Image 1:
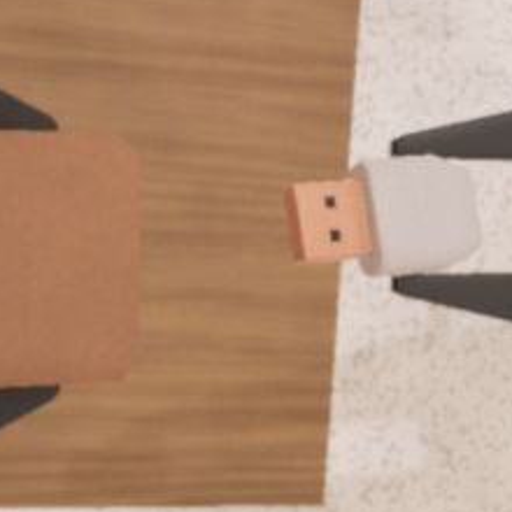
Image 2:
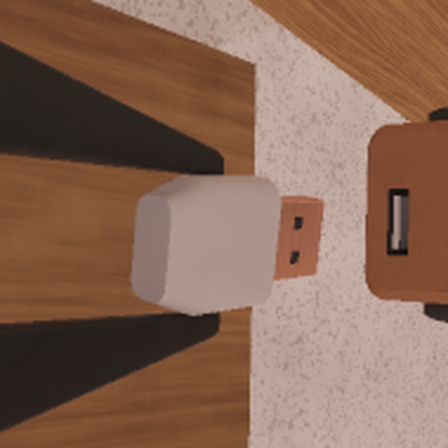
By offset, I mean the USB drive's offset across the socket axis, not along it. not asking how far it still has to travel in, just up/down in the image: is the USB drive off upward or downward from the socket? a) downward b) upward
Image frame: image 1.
b
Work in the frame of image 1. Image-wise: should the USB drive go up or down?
Down
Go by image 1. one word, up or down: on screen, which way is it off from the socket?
up
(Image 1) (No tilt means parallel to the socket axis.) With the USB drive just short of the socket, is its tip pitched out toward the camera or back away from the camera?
Out toward the camera
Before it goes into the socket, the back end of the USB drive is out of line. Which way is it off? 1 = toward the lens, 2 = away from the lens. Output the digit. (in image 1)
2
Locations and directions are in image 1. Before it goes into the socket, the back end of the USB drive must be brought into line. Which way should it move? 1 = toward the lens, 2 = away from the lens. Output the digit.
1
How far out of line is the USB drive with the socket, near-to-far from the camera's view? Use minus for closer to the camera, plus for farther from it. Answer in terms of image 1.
-2 mm
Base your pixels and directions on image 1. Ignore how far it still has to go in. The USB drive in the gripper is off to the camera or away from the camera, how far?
To the camera, 2 mm.
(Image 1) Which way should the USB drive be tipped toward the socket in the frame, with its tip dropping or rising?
rising
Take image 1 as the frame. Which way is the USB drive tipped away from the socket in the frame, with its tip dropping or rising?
dropping
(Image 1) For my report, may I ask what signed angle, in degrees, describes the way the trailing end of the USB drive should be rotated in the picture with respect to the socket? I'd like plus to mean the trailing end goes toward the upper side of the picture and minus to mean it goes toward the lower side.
-5°
